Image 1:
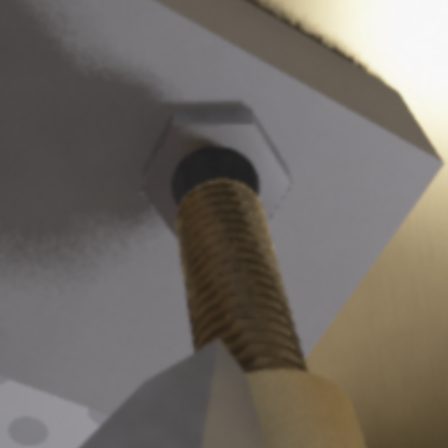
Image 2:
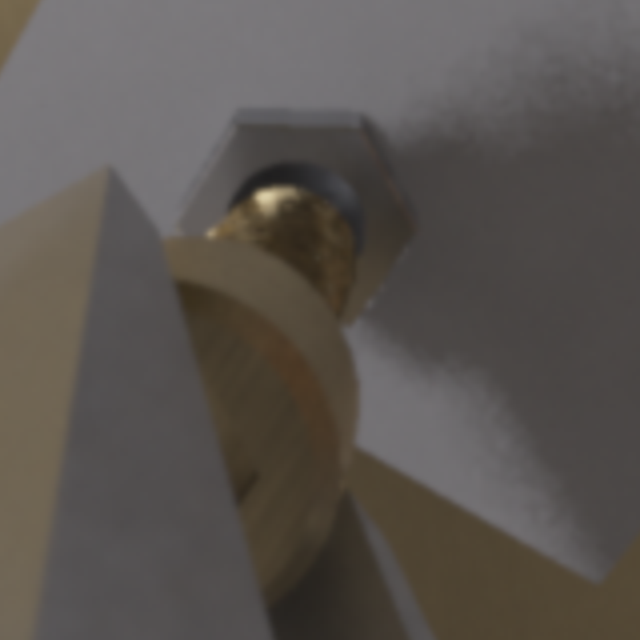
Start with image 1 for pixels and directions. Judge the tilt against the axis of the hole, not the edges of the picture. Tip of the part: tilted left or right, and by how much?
Left by 5°
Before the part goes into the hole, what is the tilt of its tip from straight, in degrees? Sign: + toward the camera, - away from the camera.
+9°
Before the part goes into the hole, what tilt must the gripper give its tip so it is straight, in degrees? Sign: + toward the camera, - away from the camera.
-9°
